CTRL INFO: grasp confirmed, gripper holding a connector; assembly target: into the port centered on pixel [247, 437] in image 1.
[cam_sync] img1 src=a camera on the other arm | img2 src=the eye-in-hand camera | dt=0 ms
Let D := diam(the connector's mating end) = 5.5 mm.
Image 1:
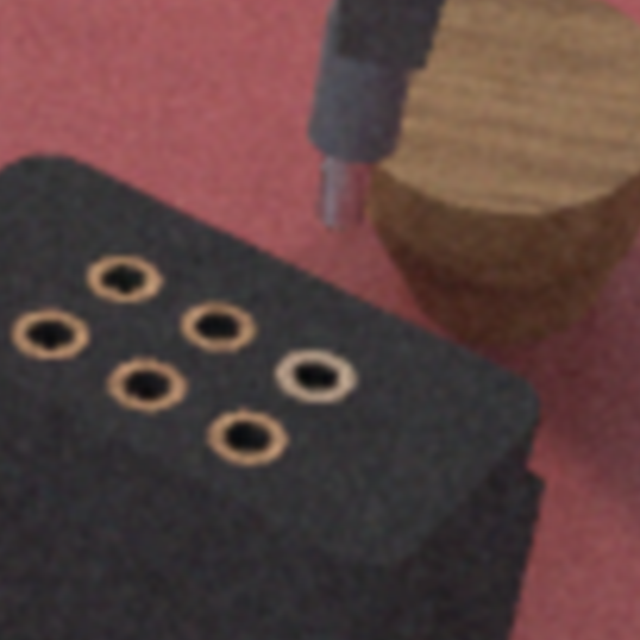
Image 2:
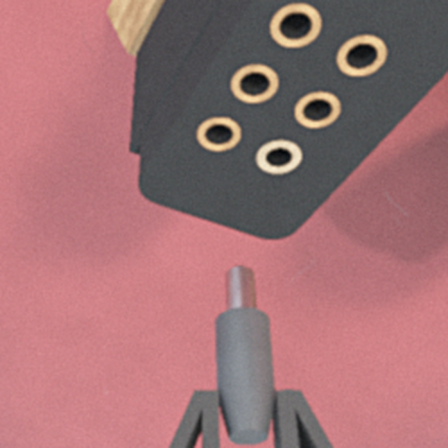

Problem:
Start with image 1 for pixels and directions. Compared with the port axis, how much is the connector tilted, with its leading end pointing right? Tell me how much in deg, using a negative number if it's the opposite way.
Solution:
-1
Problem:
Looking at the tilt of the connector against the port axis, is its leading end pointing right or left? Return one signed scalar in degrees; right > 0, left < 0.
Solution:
-1
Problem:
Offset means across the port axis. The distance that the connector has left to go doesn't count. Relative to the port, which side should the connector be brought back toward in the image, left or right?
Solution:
Left
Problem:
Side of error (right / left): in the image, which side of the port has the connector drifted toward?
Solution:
Right
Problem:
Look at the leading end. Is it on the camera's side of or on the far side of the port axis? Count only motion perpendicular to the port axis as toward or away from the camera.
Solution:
far side
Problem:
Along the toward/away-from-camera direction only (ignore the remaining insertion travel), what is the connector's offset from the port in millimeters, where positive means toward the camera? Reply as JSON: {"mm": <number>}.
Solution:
{"mm": -3.1}
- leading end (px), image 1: (337, 220)
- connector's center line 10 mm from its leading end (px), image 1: (351, 144)
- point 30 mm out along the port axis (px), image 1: (274, 227)
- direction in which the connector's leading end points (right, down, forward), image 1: [-0.19, 0.82, 0.53]
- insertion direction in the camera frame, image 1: [-0.17, 0.82, 0.54]
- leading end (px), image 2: (239, 271)
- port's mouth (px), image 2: (219, 134)
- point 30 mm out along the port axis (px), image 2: (222, 250)
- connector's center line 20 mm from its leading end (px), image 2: (244, 367)
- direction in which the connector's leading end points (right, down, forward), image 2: [-0.01, -0.82, 0.58]
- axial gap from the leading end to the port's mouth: 29.8 mm
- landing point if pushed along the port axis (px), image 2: (234, 157)
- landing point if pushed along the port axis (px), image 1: (306, 427)
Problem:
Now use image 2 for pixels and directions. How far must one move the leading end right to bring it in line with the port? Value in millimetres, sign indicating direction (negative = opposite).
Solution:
-3.0
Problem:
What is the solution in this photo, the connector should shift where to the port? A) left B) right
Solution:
A
